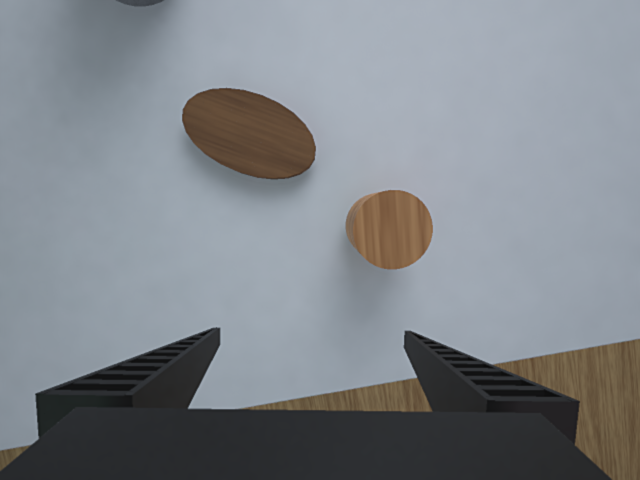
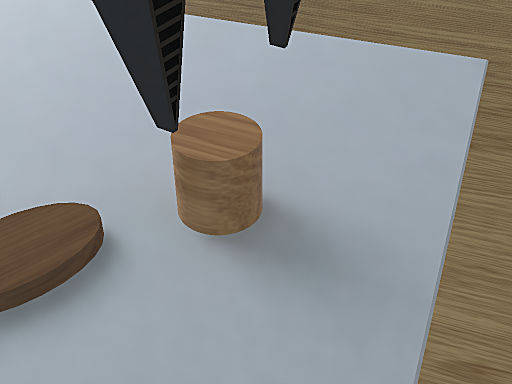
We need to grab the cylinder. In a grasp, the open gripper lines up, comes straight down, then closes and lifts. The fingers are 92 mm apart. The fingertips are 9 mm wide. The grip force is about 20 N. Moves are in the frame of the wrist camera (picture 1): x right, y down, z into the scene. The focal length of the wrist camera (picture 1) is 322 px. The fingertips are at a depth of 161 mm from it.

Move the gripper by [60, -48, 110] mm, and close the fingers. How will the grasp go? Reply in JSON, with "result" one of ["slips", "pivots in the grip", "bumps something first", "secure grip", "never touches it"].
{"result": "secure grip"}

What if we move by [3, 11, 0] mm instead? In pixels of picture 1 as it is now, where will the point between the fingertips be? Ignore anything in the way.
[318, 358]

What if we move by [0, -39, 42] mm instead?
[314, 255]

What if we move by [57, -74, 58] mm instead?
[398, 203]

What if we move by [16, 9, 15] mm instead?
[343, 345]

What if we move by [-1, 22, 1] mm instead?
[310, 380]

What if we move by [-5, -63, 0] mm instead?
[302, 212]

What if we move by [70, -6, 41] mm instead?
[426, 308]

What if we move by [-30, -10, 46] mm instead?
[267, 300]
